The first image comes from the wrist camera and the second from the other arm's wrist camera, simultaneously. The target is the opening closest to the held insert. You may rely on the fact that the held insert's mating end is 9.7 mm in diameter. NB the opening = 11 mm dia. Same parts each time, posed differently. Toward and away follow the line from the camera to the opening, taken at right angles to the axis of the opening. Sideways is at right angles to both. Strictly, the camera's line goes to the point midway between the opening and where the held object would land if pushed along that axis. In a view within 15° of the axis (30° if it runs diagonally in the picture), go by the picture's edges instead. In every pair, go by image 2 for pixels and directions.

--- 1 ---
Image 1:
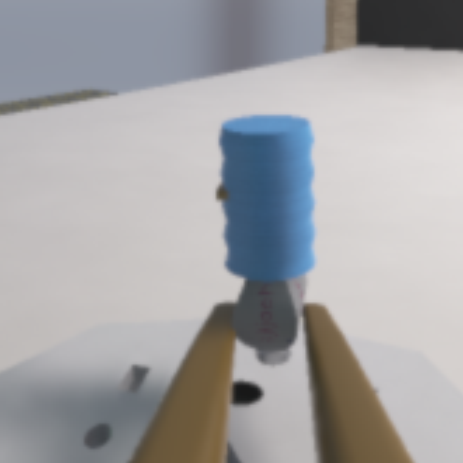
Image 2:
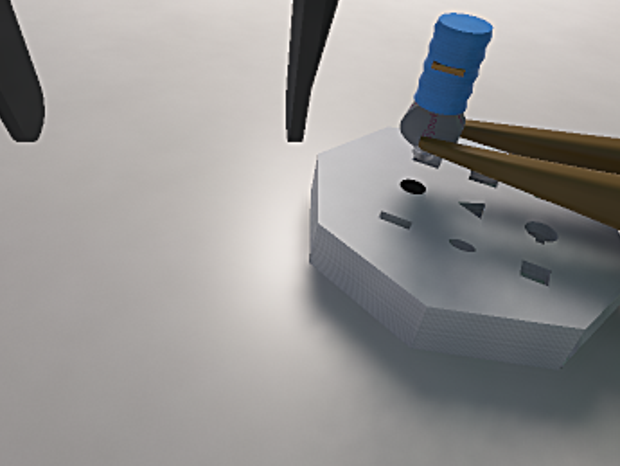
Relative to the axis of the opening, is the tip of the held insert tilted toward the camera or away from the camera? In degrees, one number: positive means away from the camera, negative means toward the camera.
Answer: 3
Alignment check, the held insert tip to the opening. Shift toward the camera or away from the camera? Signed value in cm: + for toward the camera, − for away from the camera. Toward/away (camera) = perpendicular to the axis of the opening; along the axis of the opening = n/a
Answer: 0.83

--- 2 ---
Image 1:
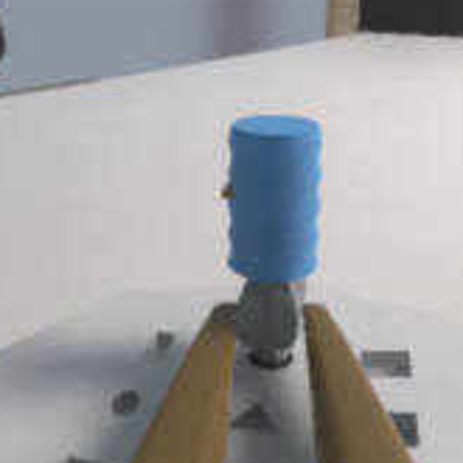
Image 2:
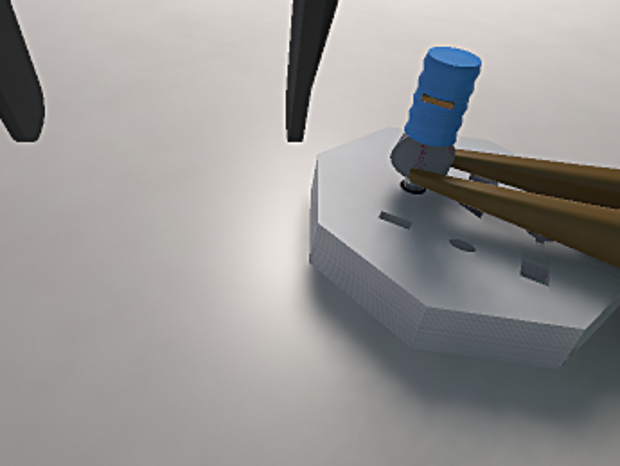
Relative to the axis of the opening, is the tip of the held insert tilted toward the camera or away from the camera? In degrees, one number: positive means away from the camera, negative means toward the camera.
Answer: 0
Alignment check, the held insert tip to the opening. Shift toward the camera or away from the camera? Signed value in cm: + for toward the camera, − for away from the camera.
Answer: 0.00
